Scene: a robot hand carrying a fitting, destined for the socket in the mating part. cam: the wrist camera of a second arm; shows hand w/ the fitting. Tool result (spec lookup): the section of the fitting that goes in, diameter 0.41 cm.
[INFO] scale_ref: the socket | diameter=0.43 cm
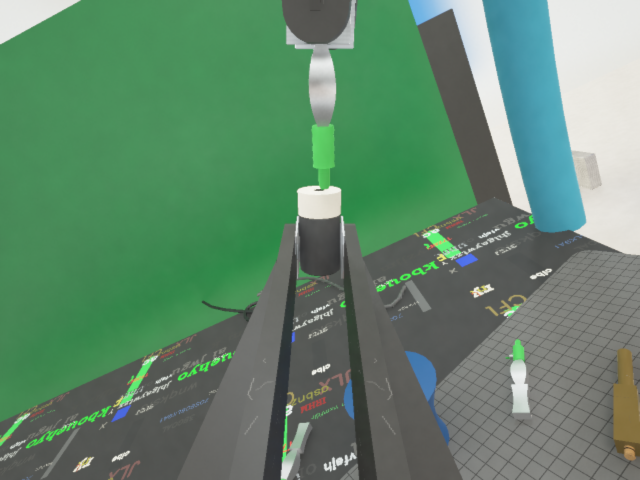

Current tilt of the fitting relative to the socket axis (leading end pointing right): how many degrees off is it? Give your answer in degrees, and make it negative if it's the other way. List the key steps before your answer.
Leading end at [324, 188]
30 mm back along its center line: [322, 101]
If it were straight, that would be at [323, 101]
The difference has a component of 1.5 px left
At about 2.98 px/mm, that's 1.5 / 2.98 = 0.5 mm
Its back end leans asin(0.5 / 30) = 1° that way, so its leading end points right
Answer: +1

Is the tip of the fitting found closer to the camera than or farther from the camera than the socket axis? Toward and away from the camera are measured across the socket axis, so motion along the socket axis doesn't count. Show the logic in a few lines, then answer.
Leading end at [324, 188], socket at [319, 190]
Gap along the axis ≈ 2.8 mm
Pushed straight in, it lands at [324, 195]
Its miss has a component of 5.9 px closer to the camera
Scale that way ≈ 0.56 px/mm
Offset = 5.9 / 0.56 = 10.5 mm
Answer: Closer

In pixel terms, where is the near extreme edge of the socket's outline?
[319, 191]

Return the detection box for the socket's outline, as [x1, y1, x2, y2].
[313, 188, 324, 191]

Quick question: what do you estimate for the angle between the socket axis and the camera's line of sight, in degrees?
78°

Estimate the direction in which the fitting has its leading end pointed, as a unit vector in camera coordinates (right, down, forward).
[0.03, 0.90, 0.43]

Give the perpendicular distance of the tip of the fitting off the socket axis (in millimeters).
10.6 mm
